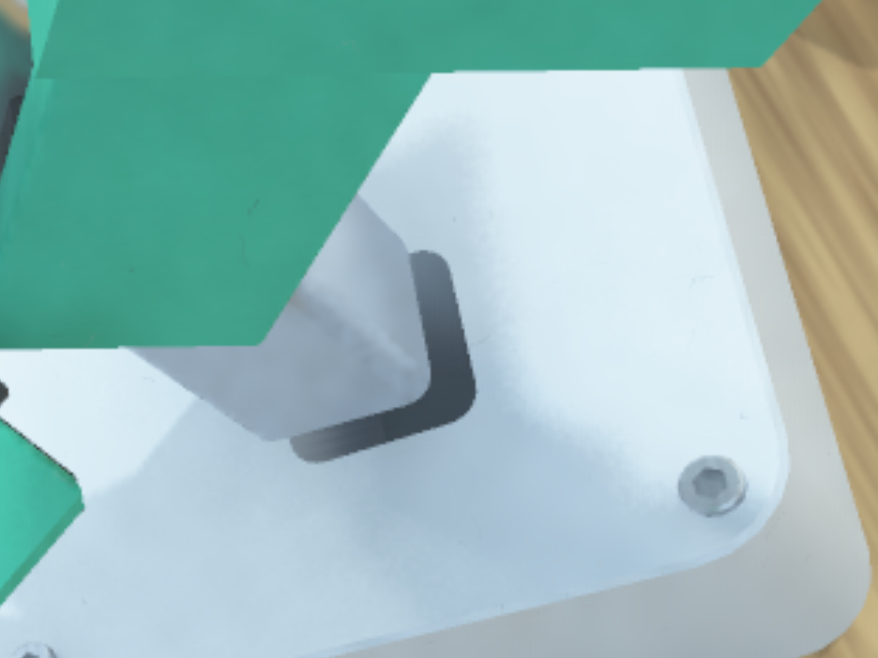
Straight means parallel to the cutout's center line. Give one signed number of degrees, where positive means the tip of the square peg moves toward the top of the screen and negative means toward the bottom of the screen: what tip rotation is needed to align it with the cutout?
-2

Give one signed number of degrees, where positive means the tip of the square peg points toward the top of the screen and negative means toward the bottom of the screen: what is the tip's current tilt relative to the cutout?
2

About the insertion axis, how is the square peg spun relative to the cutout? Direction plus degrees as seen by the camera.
CW 2°

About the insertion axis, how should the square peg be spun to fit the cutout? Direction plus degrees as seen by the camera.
CCW 2°

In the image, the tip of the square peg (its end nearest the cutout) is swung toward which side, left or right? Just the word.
left

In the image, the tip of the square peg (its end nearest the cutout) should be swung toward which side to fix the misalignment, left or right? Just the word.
right

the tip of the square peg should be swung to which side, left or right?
right

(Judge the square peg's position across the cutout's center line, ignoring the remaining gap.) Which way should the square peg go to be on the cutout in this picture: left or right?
right

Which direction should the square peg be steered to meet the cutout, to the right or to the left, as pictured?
It should be steered to the right.

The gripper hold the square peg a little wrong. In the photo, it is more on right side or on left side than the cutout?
Left side
